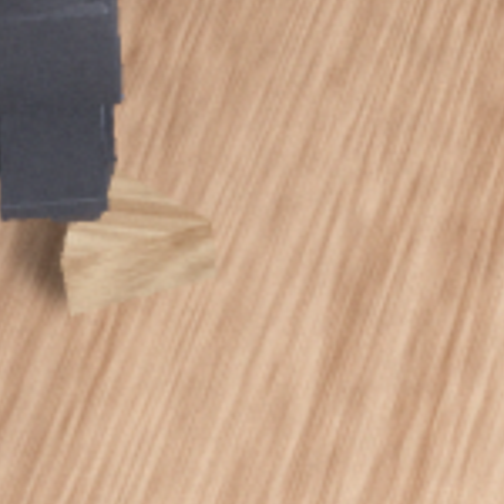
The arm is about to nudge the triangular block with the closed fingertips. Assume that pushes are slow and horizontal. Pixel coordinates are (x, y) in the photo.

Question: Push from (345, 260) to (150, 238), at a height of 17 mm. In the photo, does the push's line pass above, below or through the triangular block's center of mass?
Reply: Through it

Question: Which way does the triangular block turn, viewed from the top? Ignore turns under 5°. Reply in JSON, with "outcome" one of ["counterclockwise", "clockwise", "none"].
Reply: {"outcome": "none"}
